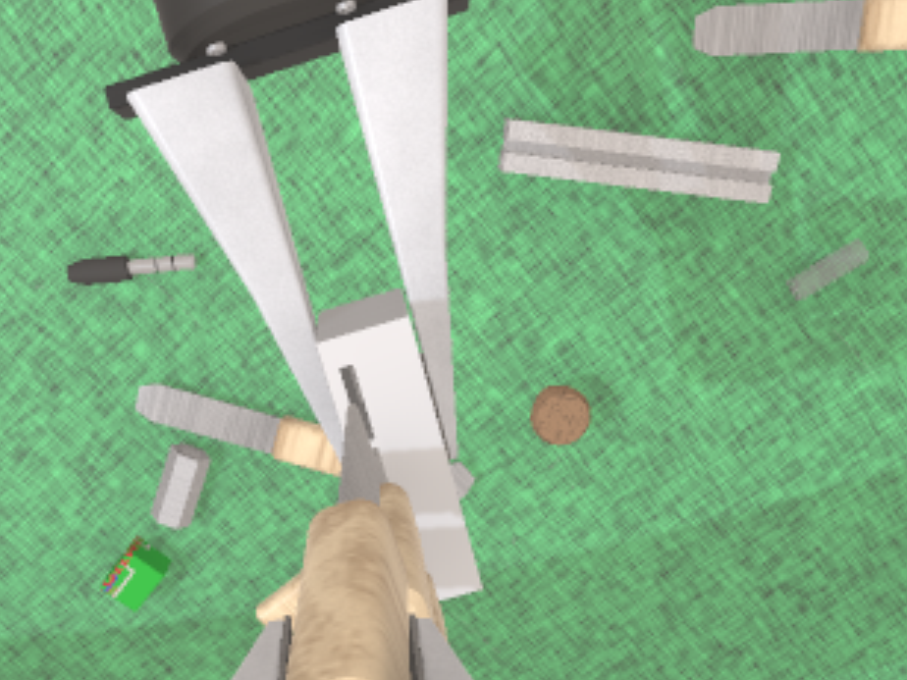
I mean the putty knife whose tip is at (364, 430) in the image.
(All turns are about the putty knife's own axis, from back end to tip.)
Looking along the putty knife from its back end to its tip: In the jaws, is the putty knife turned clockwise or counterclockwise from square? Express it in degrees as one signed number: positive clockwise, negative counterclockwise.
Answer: -18

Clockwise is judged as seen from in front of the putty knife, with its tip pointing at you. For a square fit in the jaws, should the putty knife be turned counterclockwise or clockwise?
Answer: Counterclockwise

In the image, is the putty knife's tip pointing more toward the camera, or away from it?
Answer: Away

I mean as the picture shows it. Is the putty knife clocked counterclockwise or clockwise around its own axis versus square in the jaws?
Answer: Counterclockwise
